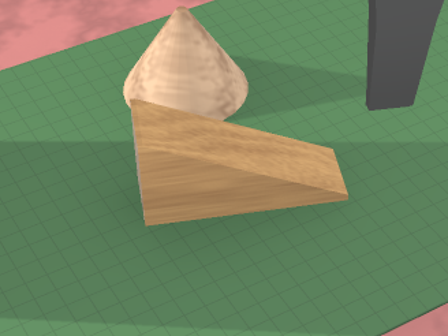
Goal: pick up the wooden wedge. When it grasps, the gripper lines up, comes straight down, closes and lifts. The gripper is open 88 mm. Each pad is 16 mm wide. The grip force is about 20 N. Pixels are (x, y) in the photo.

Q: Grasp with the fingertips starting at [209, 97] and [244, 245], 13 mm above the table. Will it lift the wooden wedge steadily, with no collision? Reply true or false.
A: true
